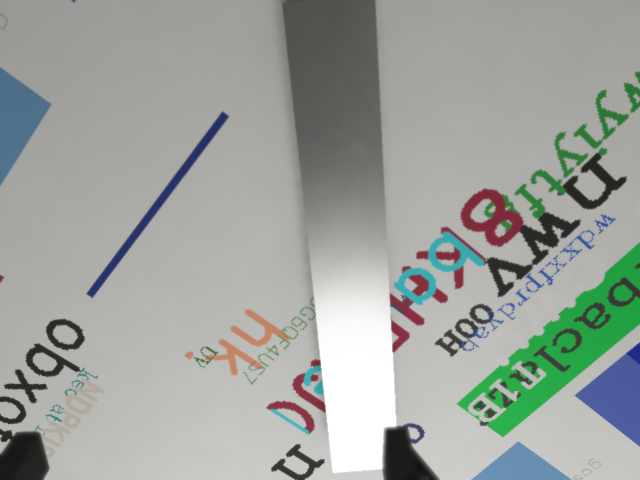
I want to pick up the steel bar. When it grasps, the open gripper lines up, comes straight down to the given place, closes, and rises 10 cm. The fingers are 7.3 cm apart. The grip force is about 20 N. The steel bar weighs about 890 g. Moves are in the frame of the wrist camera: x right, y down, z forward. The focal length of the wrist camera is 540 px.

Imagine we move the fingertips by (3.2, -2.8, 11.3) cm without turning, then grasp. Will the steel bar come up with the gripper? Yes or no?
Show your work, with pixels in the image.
Open fingertips: (255, 280) and (425, 278)
Their height above the table: 0.7 cm
Way in: clear.
The fingers overlap it by 1.1 cm from their tips.
Width at the pads: 3.1 cm
Once gripped, the pads press on it head-on.
Weight: about 890 g
Center of mass: (348, 267), 0.6 cm horizontally from the middle of where it's gripped
The pads can hold that.
Answer: Yes

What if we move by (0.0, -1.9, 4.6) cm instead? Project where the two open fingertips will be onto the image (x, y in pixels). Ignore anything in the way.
(123, 327) and (364, 324)

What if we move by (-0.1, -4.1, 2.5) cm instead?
(88, 257) and (365, 254)

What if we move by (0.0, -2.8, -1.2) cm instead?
(14, 329) and (389, 324)

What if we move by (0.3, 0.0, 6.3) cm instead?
(151, 376) and (369, 373)

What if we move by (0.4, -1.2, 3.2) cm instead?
(119, 360) and (384, 357)

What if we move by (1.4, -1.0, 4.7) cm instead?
(172, 357) and (411, 354)

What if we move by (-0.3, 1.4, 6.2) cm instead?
(132, 419) and (352, 415)
